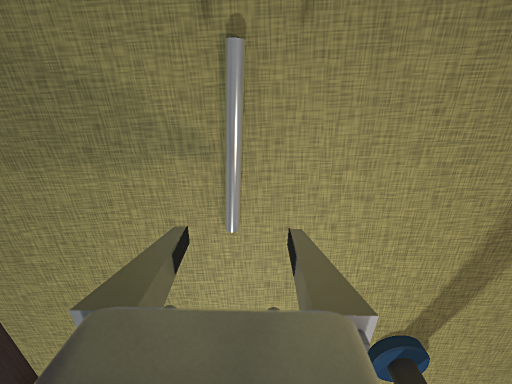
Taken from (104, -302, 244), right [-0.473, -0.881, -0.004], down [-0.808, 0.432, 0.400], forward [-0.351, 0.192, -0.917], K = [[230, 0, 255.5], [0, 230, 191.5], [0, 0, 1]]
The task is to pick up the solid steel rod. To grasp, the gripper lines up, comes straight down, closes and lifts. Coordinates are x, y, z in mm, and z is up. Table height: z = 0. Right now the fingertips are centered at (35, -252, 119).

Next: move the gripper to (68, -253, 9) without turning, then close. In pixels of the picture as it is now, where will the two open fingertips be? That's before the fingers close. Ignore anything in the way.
(200, 149) and (262, 150)

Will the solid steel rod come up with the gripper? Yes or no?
Yes
